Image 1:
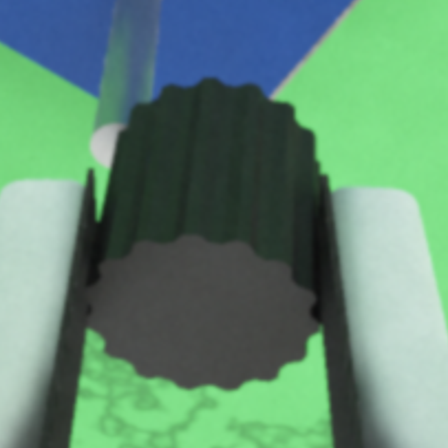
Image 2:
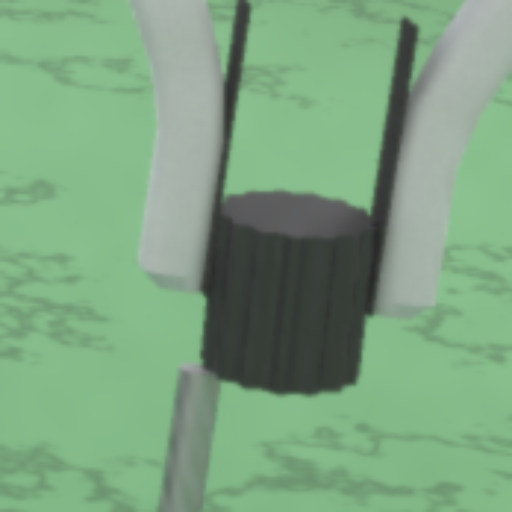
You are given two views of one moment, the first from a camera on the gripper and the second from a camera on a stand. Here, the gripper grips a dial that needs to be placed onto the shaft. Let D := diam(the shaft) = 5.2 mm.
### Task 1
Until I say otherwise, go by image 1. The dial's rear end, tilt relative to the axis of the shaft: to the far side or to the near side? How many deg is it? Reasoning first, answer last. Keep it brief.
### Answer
If it were straight, the dial would be seen about 35° from end-on
It's seen about 42° from end-on
Its rear end leans 42 - 35 = 7° to the far side, so its leading end points to the near side
Answer: far side, 7°
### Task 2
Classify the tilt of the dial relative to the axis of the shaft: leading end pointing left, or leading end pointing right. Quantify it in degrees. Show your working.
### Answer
Leading end at [217, 159]
10 mm back along its center line: [208, 237]
If it were straight, that would be at [216, 228]
The difference has a component of 6.5 px left
At about 11.97 px/mm, that's 6.5 / 11.97 = 0.5 mm
Its rear end leans asin(0.5 / 10) = 3° that way, so its leading end points right
Answer: right, 3°
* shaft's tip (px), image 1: [118, 147]
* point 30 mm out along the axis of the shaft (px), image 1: [84, 393]
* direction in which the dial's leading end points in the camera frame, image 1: [0.10, -0.65, 0.75]
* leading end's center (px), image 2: [279, 368]
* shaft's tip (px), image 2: [201, 369]
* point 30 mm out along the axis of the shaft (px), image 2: [239, 116]
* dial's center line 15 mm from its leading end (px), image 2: [293, 245]
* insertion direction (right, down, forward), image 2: [-0.14, 0.97, 0.18]
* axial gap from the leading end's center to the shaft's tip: 1.3 mm
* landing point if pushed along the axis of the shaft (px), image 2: [278, 379]
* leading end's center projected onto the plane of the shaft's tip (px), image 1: [217, 150]
